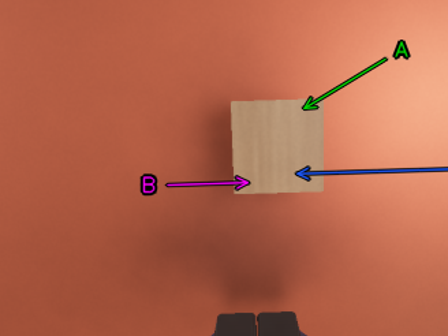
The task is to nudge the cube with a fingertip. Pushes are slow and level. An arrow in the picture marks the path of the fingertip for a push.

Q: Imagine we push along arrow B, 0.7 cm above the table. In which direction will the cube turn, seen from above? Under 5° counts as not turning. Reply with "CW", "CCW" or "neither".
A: CCW
